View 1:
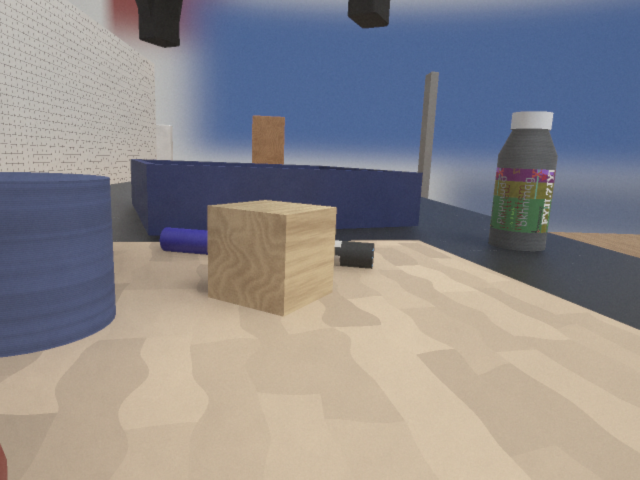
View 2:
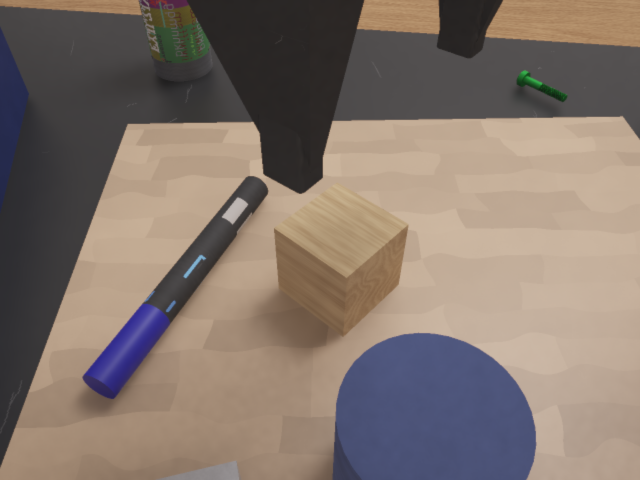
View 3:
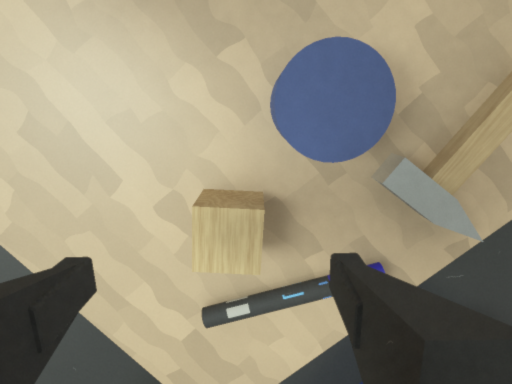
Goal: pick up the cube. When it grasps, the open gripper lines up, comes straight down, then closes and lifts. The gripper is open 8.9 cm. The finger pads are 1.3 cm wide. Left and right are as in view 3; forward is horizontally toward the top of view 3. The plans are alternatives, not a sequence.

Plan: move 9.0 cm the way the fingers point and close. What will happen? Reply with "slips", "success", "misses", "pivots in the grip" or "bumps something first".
success

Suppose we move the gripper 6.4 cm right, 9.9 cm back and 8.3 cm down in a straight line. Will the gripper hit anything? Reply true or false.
false

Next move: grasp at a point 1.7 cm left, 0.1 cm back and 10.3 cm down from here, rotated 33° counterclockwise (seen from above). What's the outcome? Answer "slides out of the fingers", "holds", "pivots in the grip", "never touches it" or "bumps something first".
slides out of the fingers

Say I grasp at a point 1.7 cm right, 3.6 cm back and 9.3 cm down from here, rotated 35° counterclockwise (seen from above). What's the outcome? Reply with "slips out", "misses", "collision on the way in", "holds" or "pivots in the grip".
slips out

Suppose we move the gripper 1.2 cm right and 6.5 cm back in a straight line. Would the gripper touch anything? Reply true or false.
false

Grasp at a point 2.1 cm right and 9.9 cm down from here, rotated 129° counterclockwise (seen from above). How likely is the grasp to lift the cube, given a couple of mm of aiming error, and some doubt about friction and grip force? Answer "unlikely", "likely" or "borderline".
unlikely

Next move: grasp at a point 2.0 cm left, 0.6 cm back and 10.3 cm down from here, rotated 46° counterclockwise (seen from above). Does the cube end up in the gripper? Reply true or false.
false

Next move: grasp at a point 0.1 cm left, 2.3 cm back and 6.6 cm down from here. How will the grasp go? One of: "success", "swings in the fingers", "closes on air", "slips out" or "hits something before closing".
closes on air

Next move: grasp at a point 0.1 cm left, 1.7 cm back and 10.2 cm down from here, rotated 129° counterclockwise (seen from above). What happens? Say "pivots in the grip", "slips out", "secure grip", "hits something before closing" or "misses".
secure grip

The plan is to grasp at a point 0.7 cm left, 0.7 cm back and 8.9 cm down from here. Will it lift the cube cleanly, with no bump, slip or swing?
Yes.
